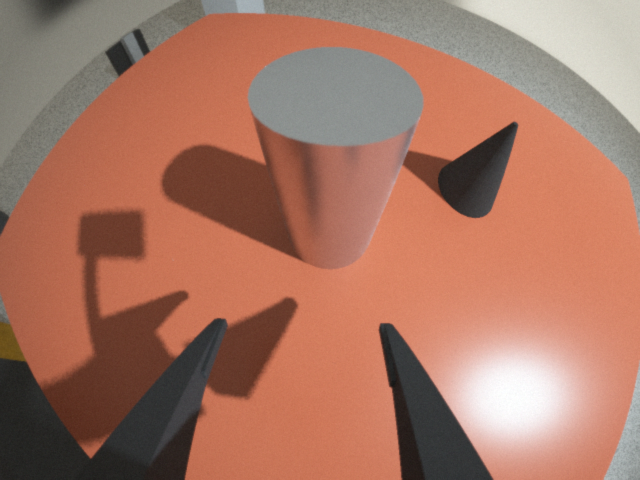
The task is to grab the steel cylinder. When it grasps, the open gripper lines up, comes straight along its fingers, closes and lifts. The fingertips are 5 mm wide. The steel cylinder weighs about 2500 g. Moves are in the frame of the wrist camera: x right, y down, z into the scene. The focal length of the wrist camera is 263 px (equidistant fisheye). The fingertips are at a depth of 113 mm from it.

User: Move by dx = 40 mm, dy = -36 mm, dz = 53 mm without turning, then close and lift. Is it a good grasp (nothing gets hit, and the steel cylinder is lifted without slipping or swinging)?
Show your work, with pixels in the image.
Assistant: Open fingertips: (314, 243) and (420, 244)
Their height above the table: 14 mm
Way in: a finger hits the steel cylinder at (311, 253).
Answer: No.

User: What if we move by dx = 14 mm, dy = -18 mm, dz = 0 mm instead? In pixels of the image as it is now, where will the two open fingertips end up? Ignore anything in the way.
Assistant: (253, 285) and (409, 286)

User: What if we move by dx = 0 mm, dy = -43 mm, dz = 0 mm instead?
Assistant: (224, 228) and (381, 229)

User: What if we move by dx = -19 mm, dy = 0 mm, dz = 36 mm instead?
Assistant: (218, 302) and (333, 307)

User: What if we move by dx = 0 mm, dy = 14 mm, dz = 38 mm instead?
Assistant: (249, 324) and (364, 327)
